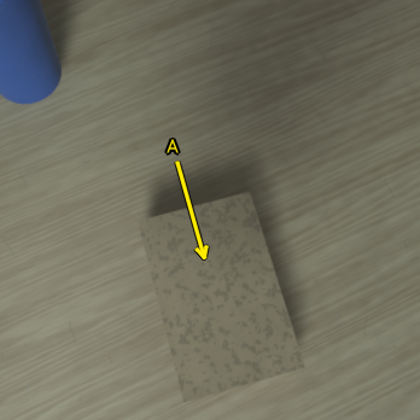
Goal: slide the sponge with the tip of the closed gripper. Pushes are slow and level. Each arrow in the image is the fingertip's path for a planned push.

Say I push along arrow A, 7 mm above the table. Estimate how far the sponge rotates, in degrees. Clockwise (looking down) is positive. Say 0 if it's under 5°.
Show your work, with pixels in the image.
The push goes from (177, 162) to (204, 257).
In the image, it goes mostly down.
The center of mass is at (217, 295).
The push's line passes through the center of mass.
Pushing down, through the center of mass, slides it with almost no turn.
Answer: 0
